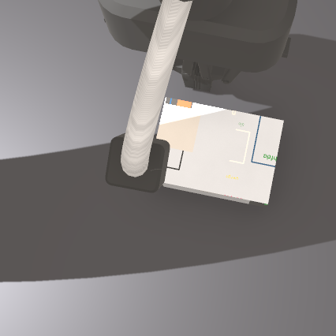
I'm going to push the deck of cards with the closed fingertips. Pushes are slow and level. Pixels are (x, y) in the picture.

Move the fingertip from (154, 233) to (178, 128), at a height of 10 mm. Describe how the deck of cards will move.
It slides, and turns clockwise by about 40° (seen from above).
